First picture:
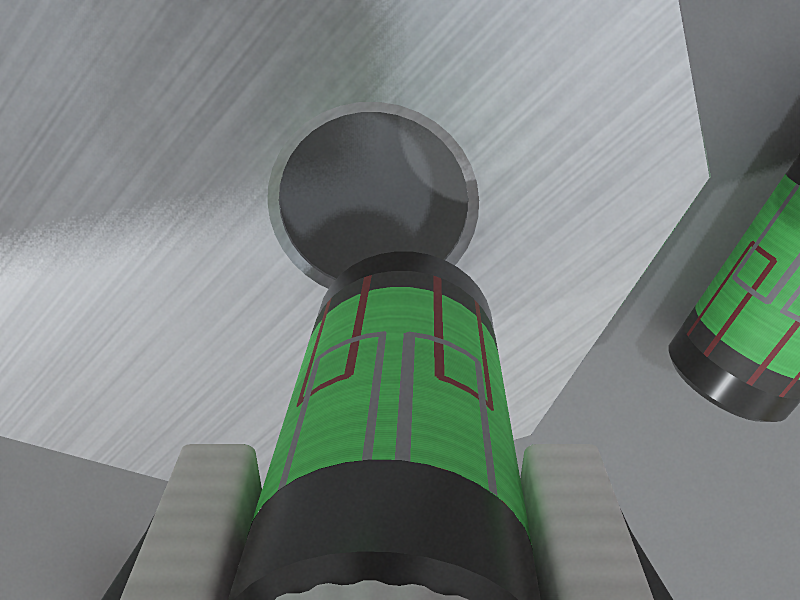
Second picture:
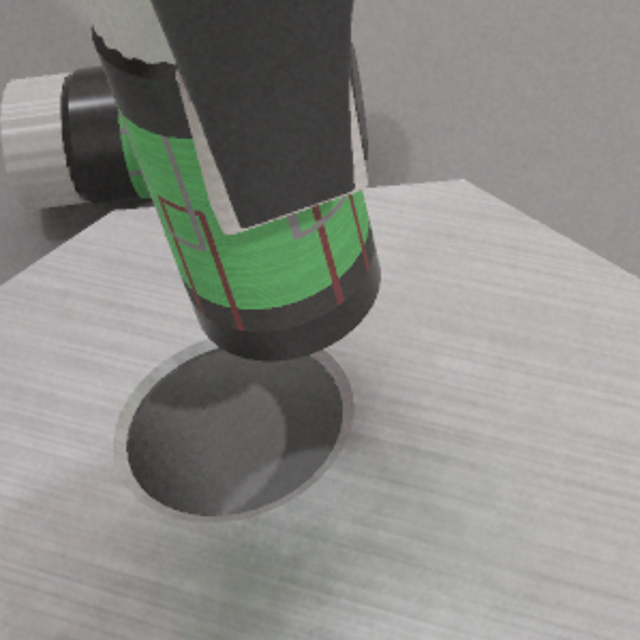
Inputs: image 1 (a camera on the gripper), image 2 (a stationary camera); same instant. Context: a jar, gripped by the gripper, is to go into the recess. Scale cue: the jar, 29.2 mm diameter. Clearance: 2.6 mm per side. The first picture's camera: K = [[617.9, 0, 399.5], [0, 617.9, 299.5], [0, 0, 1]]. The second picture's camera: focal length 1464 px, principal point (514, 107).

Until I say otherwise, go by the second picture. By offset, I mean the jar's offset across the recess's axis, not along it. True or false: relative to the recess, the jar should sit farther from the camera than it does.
False

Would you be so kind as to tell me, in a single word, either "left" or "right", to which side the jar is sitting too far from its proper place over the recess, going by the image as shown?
right

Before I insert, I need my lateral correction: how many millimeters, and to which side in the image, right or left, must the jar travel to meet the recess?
14 mm, left

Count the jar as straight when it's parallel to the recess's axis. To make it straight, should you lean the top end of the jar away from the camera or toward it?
away

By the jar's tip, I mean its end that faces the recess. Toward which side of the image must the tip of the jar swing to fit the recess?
Left

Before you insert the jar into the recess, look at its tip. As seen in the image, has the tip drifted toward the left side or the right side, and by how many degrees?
The right side, 2 degrees

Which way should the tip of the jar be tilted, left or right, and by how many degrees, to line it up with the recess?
Left, 2 degrees
